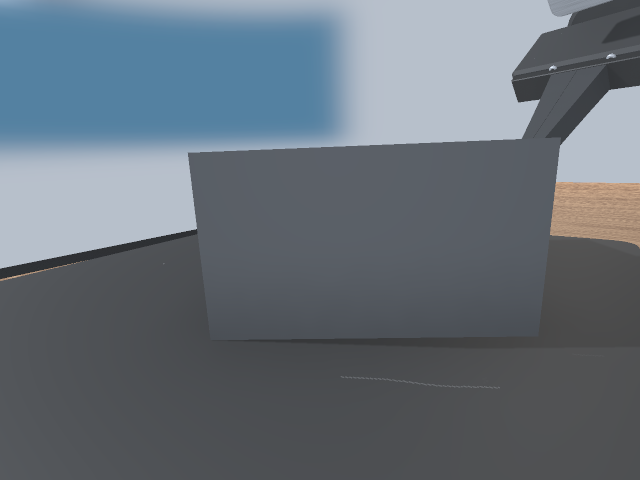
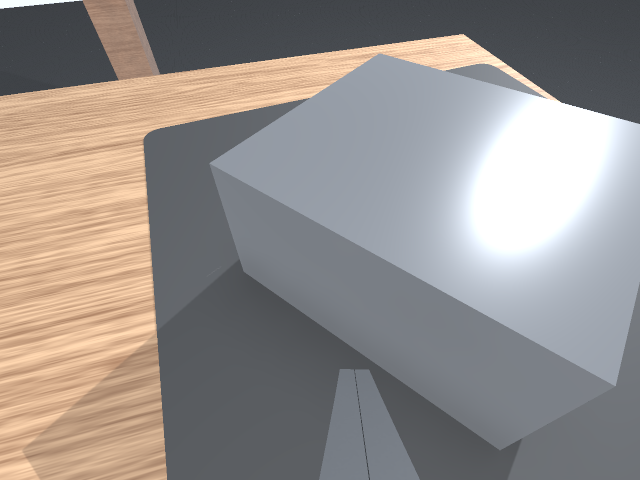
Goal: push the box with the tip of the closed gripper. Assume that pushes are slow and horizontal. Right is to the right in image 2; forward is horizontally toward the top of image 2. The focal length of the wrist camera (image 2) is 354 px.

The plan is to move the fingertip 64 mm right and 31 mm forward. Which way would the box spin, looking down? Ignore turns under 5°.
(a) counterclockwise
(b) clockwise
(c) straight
a

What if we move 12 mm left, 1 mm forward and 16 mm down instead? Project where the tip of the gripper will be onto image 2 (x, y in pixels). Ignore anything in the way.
(314, 404)

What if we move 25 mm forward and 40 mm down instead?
(345, 361)

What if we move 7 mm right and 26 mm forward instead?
(368, 312)

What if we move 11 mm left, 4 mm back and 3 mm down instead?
(316, 408)

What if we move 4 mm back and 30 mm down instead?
(350, 429)

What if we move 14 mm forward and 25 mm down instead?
(348, 374)

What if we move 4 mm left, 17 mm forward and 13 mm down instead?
(337, 354)
